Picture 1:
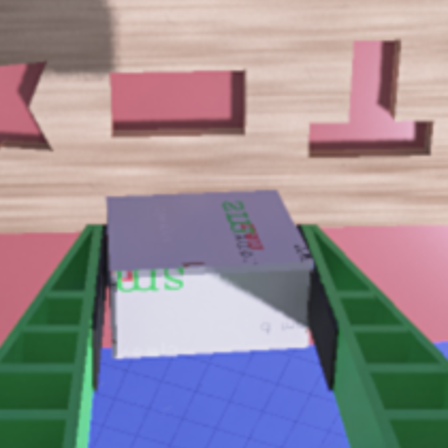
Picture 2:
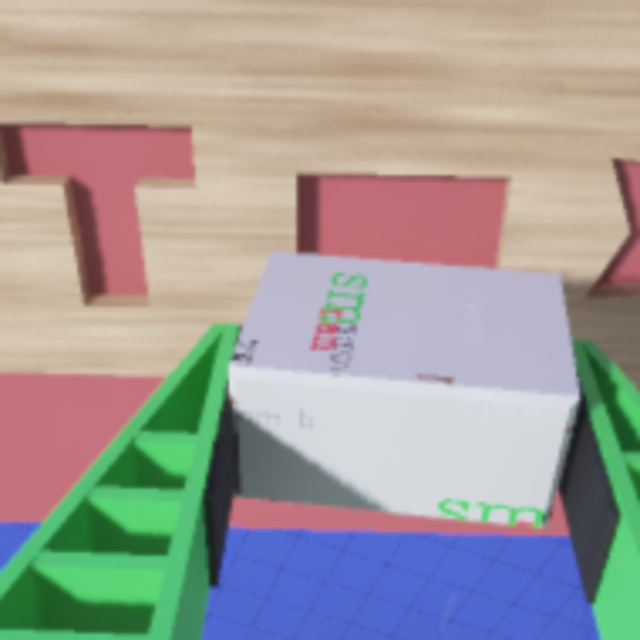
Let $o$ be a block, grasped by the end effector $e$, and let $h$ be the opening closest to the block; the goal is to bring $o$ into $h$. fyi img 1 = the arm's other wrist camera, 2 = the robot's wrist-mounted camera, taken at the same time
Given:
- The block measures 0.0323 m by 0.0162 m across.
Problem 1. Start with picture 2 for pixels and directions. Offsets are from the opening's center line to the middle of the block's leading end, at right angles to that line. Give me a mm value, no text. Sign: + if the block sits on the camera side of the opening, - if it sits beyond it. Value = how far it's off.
7.6
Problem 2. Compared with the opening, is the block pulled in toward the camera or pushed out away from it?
Pulled in
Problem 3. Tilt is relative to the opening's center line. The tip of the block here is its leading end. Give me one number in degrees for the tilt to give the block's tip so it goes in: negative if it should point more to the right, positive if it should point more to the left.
+5°
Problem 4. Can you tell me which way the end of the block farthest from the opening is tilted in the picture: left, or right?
Left
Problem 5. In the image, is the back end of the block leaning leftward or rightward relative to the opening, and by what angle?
Leftward, 5°
